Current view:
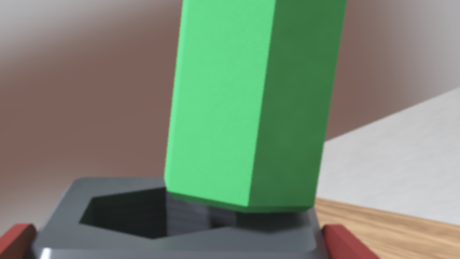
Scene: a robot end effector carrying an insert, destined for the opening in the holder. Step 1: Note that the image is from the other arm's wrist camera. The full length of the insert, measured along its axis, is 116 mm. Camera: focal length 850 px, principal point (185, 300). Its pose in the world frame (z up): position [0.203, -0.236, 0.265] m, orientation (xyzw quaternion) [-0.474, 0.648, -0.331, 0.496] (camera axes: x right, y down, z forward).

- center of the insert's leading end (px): (235, 198)
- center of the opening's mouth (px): (160, 210)
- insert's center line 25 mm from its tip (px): (256, 40)
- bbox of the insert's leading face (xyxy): [171, 186, 303, 212]
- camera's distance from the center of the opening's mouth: 14.2 cm
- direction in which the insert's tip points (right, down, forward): [-0.11, 0.95, 0.28]
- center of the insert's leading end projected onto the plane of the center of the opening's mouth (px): (235, 211)
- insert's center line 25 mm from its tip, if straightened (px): (238, 40)

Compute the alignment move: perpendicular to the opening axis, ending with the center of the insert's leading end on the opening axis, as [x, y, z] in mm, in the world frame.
[1.4, 11.7, 4.1]

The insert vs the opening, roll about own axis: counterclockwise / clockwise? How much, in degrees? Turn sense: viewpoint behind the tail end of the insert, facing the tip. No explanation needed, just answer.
counterclockwise, 6.2 degrees

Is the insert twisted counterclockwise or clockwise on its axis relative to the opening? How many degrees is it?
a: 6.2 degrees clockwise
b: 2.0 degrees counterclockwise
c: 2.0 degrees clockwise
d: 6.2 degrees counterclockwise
d

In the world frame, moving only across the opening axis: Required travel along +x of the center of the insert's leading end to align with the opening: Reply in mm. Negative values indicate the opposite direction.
1.4

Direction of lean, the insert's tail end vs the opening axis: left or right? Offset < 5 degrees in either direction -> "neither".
right

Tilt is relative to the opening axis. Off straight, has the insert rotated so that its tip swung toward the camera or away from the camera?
Toward the camera

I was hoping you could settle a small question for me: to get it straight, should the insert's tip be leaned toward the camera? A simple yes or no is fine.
No

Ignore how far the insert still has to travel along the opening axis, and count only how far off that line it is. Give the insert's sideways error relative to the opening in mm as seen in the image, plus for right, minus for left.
+12.5 mm

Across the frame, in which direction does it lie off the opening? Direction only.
right

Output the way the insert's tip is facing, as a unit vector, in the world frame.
[0.00, 0.43, -0.90]
